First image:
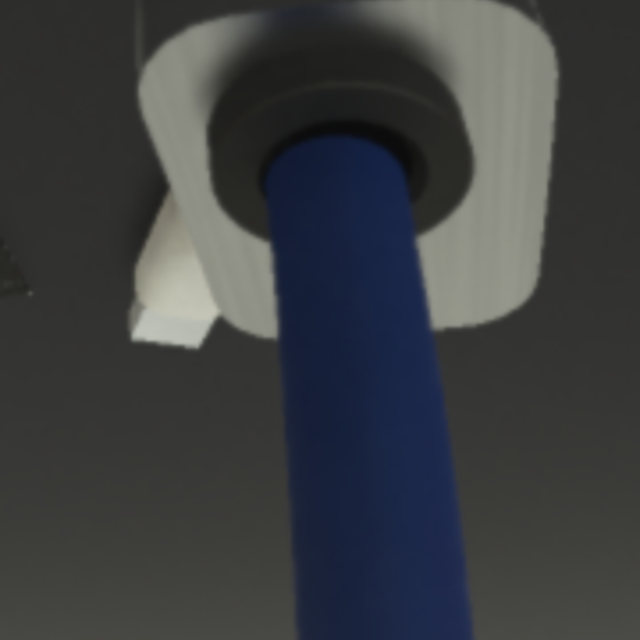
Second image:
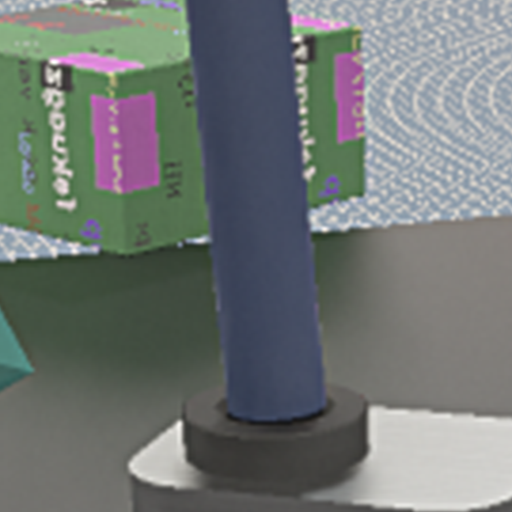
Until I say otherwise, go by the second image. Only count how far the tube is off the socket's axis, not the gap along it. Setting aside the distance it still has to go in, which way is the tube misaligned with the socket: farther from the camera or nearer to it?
Nearer
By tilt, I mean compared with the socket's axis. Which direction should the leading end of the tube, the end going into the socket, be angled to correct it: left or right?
left
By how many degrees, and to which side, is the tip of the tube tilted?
3° to the right
